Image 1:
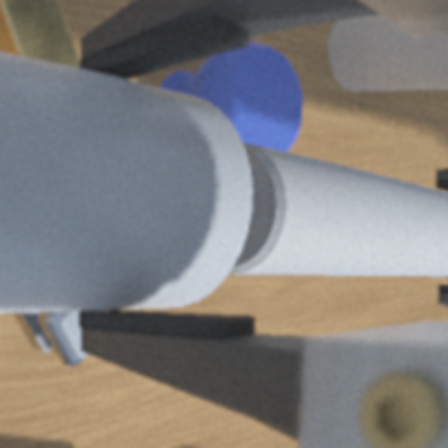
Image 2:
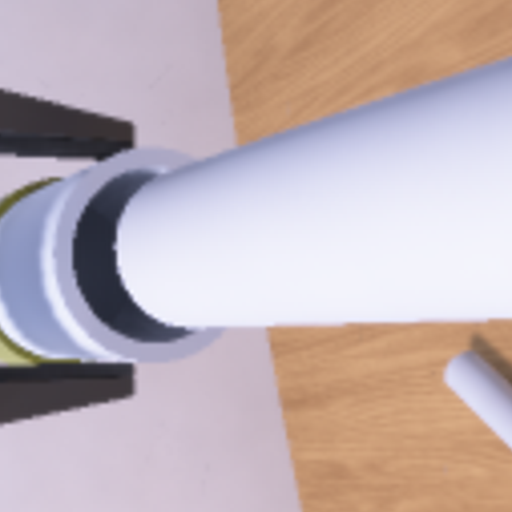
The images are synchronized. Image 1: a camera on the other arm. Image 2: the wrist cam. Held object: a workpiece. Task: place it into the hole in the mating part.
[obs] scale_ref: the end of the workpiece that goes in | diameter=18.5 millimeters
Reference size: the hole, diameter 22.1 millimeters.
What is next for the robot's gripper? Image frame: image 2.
It's lined up and straight, so guide it straight in.
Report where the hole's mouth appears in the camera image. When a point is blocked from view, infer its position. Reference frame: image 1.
(169, 200)
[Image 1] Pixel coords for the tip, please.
(228, 207)
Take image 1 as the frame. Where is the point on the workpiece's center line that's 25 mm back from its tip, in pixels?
(325, 218)
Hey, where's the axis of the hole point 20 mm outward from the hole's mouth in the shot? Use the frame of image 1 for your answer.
(265, 211)
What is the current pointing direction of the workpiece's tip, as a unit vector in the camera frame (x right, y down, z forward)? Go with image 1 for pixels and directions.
[-0.78, 0.00, -0.62]
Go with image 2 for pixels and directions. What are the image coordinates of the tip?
(187, 248)
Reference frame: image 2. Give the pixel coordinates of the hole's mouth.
(155, 254)
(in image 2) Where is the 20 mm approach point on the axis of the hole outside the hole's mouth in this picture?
(213, 243)
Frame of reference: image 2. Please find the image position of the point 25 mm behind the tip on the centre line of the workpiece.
(274, 232)
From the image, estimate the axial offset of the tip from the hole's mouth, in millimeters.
11.5
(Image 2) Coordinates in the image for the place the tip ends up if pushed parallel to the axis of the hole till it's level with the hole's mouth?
(155, 254)
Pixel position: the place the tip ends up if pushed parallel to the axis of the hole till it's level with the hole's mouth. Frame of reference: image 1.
(169, 200)
